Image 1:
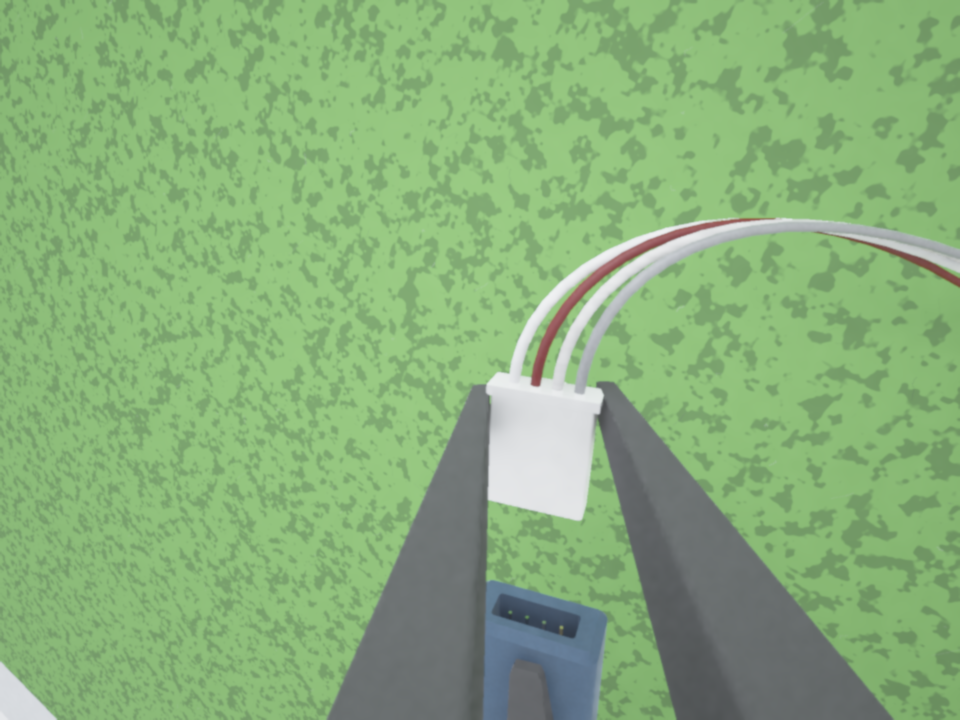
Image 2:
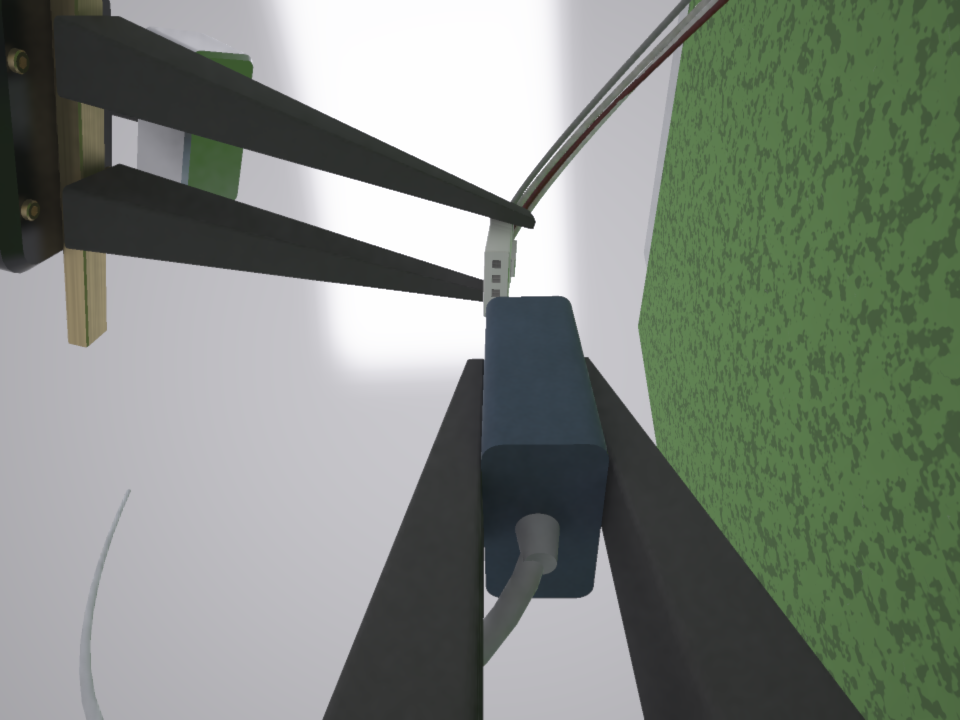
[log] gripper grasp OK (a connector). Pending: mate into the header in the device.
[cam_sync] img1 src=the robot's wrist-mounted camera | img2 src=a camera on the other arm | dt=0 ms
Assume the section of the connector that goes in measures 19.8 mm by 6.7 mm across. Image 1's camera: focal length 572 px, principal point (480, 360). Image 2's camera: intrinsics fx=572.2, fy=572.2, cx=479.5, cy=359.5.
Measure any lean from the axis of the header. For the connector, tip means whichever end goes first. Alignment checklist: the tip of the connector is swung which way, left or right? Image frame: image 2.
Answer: left
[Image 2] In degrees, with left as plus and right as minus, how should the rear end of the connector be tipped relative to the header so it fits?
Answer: +3.6°
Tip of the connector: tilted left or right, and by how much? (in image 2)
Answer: Left by 3.6°
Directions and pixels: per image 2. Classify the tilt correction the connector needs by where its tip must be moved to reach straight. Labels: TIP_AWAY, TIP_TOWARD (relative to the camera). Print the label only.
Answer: TIP_TOWARD
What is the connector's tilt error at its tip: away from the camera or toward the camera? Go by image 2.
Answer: The tip is off by 1.7° away from the camera.
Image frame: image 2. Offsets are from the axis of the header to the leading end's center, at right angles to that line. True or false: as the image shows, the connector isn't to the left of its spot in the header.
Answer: False
